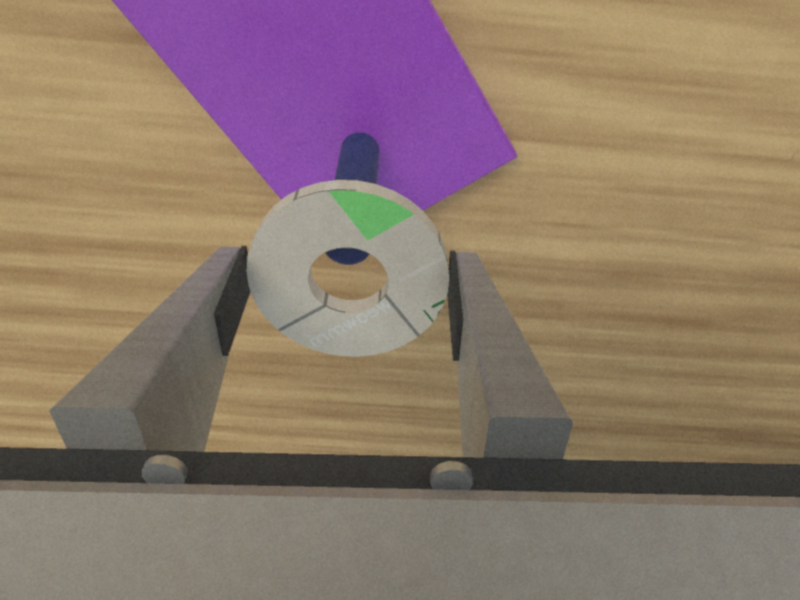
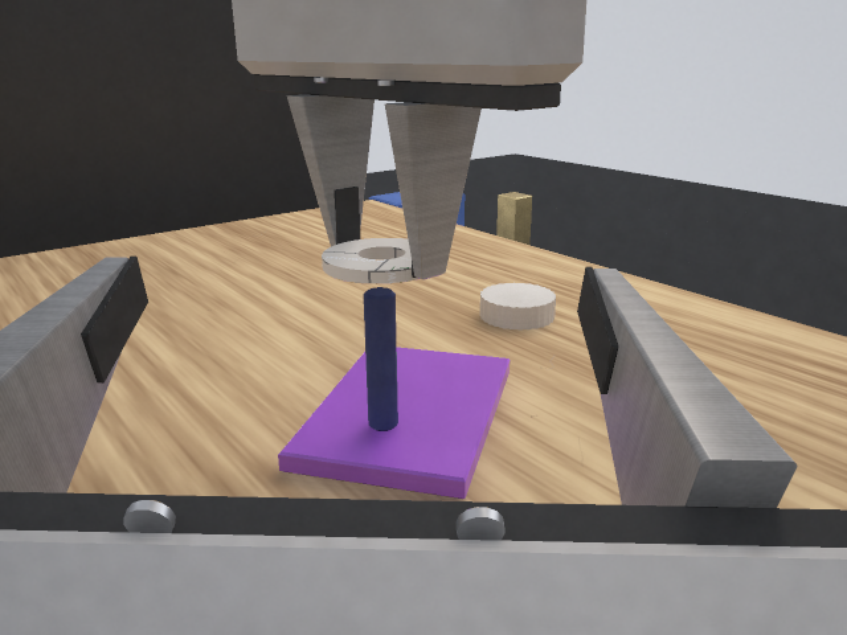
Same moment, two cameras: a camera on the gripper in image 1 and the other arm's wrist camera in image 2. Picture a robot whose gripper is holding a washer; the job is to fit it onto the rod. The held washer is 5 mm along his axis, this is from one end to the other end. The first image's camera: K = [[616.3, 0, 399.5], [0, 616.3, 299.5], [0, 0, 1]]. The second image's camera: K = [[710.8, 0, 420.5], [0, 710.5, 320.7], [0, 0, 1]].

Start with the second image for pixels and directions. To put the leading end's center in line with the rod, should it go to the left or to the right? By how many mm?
Left, 1 mm

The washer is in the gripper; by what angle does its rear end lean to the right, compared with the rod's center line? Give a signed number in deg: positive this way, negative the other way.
0

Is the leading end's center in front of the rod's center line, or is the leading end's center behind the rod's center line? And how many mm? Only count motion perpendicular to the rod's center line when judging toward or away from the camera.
In front, 1 mm

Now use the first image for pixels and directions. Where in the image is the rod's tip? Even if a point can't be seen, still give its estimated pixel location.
(346, 246)

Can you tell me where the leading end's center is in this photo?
(349, 268)

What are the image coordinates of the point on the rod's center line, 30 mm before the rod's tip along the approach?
(334, 333)

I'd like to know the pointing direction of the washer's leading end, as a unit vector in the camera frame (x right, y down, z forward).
[0.01, -0.60, 0.80]

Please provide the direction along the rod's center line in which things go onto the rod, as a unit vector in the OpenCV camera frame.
[0.01, -0.60, 0.80]

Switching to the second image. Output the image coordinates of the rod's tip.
(379, 291)

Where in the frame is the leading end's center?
(382, 265)

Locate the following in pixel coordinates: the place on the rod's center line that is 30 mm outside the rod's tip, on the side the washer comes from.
(376, 206)

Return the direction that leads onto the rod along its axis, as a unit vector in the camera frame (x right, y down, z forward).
[0.01, 0.93, 0.37]

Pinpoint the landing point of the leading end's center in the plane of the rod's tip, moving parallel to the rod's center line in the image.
(382, 292)

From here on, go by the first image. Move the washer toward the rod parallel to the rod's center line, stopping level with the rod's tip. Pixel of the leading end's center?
(352, 244)

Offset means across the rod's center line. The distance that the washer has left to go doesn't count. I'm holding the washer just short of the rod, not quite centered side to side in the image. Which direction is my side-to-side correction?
Leftward.
